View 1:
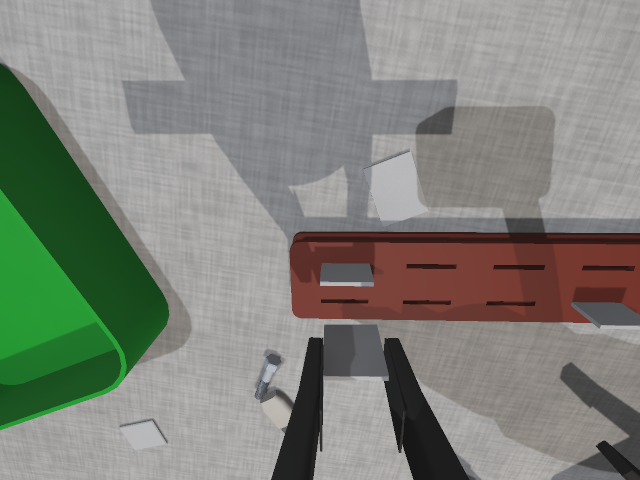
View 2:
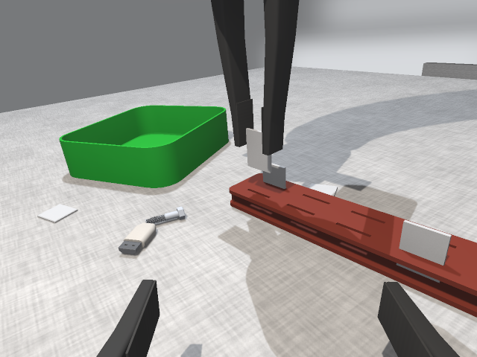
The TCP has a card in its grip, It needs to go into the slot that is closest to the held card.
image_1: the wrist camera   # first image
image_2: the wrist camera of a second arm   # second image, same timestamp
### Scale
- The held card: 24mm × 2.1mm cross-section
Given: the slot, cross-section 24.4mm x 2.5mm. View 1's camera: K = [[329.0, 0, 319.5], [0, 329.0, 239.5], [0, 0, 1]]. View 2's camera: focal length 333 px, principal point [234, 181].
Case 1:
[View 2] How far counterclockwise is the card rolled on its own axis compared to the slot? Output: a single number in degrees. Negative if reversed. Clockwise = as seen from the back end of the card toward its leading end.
0.0
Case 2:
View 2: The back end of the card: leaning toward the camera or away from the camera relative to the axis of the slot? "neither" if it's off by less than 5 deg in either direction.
neither
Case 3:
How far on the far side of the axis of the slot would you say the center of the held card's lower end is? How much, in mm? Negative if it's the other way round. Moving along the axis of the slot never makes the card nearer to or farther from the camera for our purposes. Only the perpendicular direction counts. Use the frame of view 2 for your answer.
-1
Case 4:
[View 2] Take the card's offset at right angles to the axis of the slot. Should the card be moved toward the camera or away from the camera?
away from the camera
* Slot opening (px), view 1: [344, 301]
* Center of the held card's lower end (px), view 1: [350, 326]
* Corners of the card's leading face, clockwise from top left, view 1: [324, 324], [377, 324], [376, 328], [324, 327]
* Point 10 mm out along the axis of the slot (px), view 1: [345, 311]
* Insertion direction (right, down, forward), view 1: [0.04, -0.36, 0.93]
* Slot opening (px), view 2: [258, 193]
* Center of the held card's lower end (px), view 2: [259, 169]
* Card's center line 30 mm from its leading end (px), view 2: [258, 133]
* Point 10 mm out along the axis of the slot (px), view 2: [257, 182]
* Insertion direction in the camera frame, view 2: [0.08, 0.90, 0.43]
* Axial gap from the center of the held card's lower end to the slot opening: 22 mm
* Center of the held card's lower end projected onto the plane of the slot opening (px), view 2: [260, 193]
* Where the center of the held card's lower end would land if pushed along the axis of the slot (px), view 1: [348, 300]
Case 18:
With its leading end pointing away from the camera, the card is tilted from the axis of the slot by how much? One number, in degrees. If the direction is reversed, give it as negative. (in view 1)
0.0
